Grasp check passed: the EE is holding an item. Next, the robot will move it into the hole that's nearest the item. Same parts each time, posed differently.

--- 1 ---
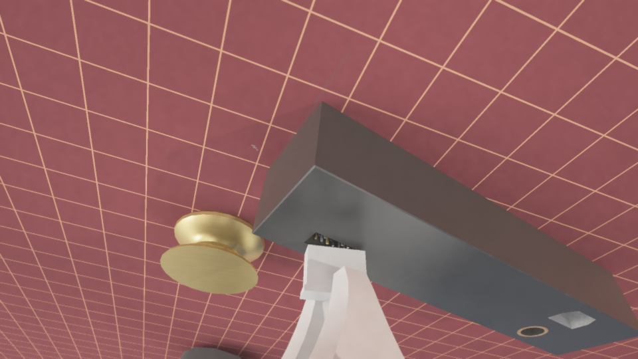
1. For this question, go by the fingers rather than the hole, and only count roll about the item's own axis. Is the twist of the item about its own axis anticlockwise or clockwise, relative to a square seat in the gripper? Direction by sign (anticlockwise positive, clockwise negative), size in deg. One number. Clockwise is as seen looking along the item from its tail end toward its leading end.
18

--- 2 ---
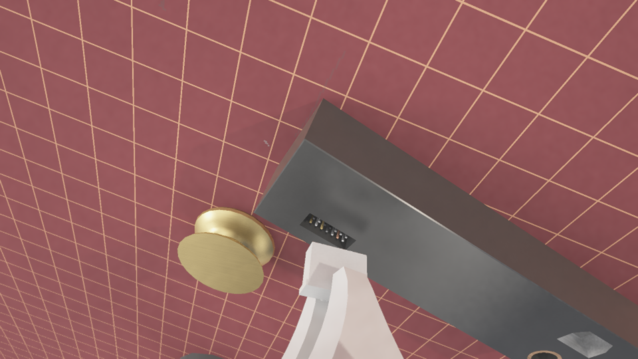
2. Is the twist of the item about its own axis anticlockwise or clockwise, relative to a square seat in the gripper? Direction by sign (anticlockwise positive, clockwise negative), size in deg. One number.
11

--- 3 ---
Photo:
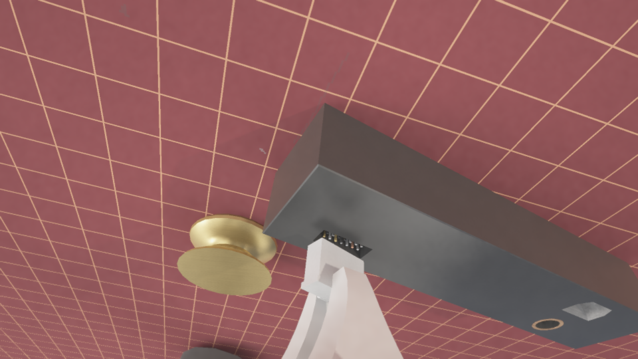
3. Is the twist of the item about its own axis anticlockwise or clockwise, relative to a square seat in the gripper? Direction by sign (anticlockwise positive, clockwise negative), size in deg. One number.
-12

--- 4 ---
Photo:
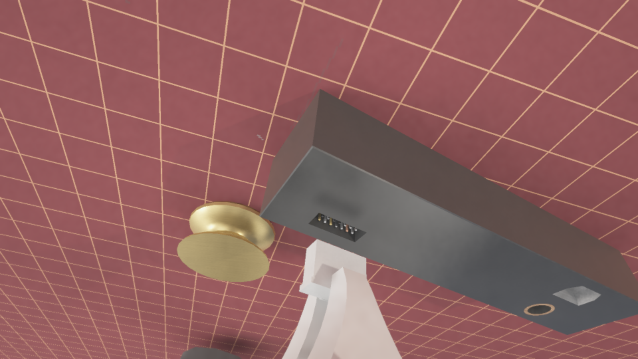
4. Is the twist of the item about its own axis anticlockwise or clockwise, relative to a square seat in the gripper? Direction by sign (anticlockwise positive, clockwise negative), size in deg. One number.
0

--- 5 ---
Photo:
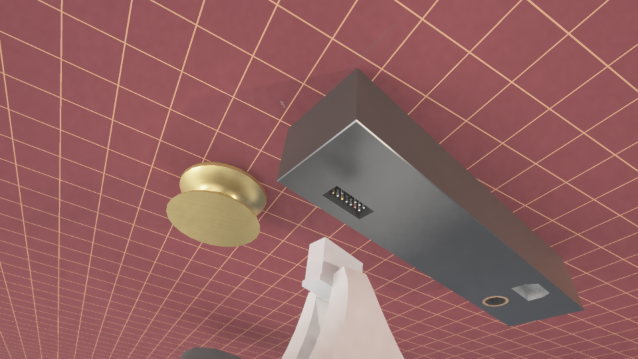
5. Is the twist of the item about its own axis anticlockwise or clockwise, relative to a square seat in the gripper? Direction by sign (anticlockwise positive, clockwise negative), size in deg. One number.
-17

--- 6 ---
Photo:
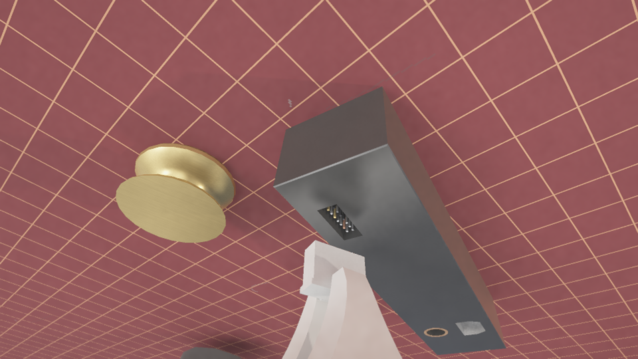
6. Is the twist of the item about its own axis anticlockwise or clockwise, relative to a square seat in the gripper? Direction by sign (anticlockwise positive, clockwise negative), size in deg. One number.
0

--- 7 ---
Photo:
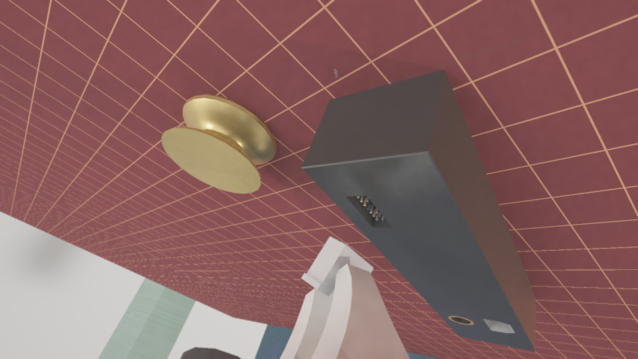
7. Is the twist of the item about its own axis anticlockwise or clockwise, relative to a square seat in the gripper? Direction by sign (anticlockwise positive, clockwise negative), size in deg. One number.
-35

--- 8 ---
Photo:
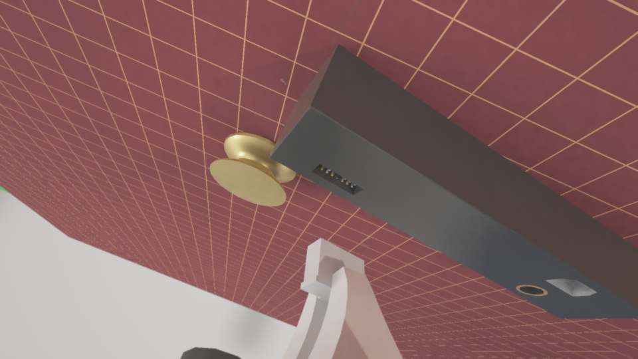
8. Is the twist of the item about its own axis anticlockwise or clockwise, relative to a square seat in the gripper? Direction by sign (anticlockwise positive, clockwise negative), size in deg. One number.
-10
